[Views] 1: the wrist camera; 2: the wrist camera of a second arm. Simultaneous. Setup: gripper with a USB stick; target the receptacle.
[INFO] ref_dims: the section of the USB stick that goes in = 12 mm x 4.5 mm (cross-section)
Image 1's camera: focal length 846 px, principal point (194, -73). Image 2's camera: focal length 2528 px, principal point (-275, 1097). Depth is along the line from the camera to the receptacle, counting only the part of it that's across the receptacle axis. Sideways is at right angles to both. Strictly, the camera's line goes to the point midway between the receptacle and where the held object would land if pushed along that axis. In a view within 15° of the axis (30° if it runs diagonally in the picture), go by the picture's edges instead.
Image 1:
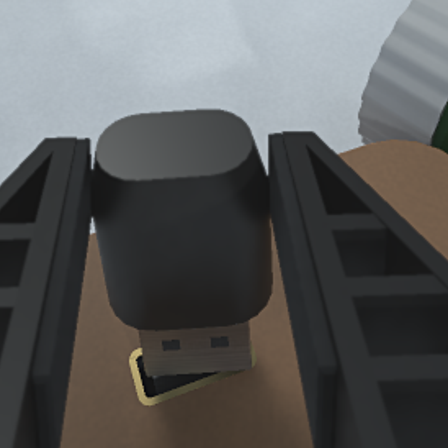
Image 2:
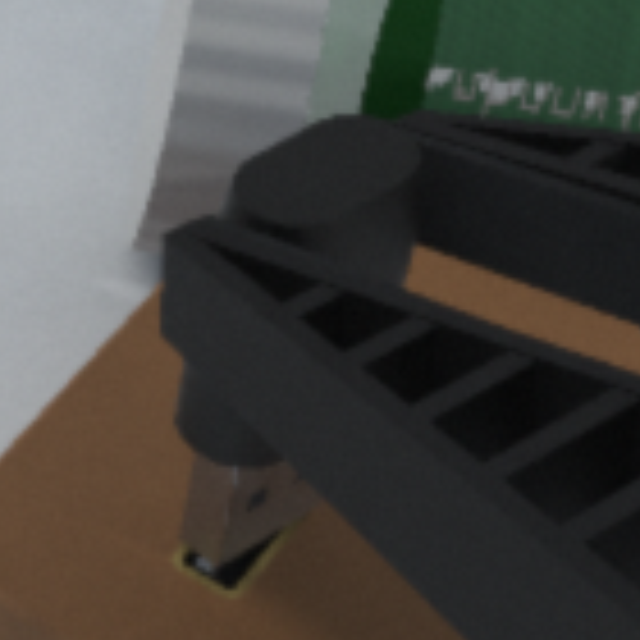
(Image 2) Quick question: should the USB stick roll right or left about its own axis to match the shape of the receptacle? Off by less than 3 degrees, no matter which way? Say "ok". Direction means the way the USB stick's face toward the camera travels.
right

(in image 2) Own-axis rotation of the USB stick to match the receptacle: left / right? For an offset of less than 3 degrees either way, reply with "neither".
right

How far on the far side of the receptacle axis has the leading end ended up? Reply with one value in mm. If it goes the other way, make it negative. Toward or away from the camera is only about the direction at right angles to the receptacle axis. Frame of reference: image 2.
0.7

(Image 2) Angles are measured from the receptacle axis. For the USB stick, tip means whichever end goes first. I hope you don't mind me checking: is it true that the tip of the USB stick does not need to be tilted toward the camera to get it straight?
Yes

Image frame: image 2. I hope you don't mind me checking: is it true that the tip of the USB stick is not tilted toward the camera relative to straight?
No

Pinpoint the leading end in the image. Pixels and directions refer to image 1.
(198, 355)

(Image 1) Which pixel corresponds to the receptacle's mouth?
(192, 359)

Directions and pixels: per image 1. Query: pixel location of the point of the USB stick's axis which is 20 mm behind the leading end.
(185, 238)

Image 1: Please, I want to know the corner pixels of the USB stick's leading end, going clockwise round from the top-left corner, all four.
(146, 340), (249, 333), (252, 370), (145, 377)

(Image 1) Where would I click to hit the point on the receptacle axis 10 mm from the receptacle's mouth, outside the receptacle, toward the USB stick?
(186, 315)

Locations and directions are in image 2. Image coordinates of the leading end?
(250, 522)

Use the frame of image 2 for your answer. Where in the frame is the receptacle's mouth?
(244, 530)

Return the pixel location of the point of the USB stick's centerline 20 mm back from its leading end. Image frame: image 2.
(293, 323)

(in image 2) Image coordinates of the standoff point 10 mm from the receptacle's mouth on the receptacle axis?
(276, 445)

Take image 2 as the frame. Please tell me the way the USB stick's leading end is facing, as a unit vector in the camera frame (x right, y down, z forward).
[0.01, 0.55, 0.83]

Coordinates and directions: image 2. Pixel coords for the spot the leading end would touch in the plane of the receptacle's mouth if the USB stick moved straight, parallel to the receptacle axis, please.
(248, 525)

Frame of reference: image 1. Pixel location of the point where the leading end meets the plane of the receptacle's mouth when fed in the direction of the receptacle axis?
(198, 357)

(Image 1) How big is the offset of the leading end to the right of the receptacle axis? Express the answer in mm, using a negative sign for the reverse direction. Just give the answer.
0.7

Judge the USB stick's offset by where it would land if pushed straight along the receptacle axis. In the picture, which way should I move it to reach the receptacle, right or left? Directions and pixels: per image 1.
left

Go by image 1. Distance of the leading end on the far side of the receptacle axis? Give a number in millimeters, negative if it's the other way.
0.1
